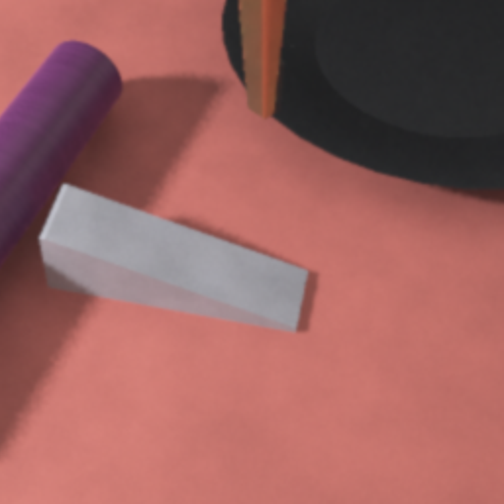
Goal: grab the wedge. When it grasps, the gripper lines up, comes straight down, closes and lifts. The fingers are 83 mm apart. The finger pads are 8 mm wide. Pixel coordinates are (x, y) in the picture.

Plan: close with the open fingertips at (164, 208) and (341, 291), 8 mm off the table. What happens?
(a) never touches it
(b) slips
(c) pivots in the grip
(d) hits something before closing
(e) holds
b
